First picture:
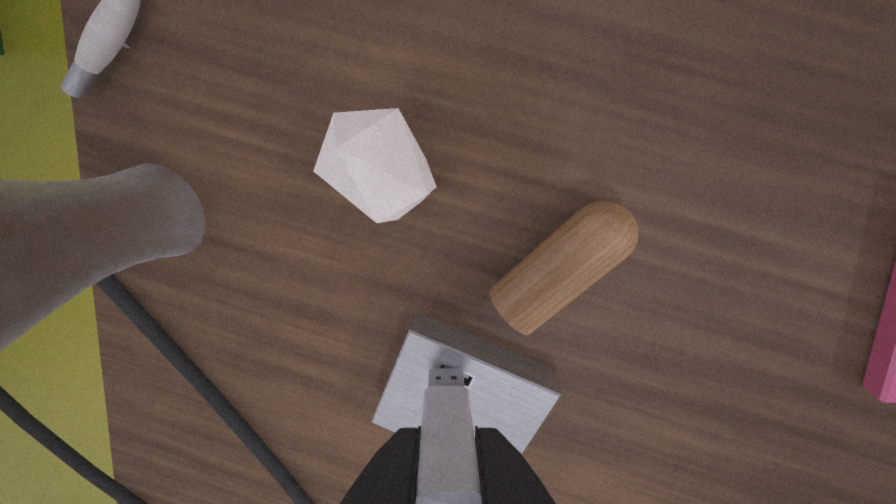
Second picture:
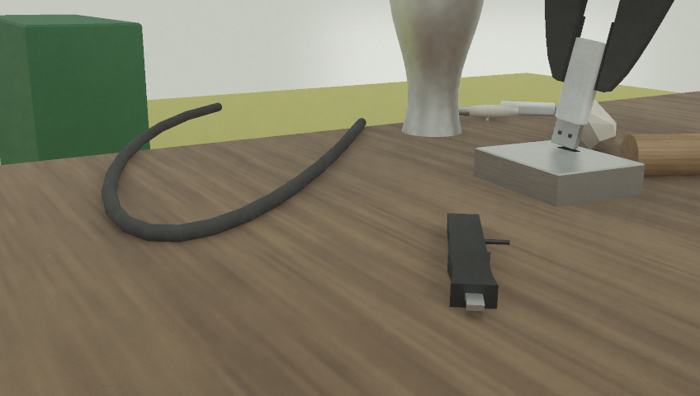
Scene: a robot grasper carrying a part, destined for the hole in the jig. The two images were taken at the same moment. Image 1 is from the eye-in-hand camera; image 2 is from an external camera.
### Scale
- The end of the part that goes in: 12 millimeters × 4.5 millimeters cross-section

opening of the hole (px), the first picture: [454, 375]
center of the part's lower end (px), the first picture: [445, 373]
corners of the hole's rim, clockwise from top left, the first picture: [441, 363], [473, 377], [468, 386], [437, 373]
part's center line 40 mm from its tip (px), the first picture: [448, 470]
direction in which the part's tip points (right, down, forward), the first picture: [-0.02, -0.27, 0.96]
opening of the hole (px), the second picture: [568, 149]
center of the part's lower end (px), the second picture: [563, 145]
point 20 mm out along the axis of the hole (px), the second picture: [572, 106]
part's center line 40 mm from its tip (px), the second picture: [587, 60]
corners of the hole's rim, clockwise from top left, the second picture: [555, 147], [563, 146], [581, 151], [573, 152]
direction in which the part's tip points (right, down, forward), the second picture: [-0.17, 0.93, 0.33]
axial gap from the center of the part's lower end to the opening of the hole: 1 mm
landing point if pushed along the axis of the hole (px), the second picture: [563, 148]
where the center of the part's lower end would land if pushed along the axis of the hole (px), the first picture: [446, 371]
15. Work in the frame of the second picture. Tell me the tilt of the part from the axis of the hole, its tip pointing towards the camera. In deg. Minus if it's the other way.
-0.9
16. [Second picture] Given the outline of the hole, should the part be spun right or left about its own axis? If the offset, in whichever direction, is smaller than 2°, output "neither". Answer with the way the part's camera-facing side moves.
left
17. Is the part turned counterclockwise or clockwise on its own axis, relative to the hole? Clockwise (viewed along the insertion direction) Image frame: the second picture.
counterclockwise
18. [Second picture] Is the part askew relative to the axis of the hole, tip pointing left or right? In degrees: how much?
left, 10.3°
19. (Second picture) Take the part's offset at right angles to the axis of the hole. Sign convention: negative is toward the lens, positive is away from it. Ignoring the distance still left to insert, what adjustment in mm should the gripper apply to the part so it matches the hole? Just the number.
-3
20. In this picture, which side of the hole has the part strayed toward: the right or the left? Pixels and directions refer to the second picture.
It has strayed toward the left.
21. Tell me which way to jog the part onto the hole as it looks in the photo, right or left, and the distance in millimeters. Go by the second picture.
Right, 2 millimeters
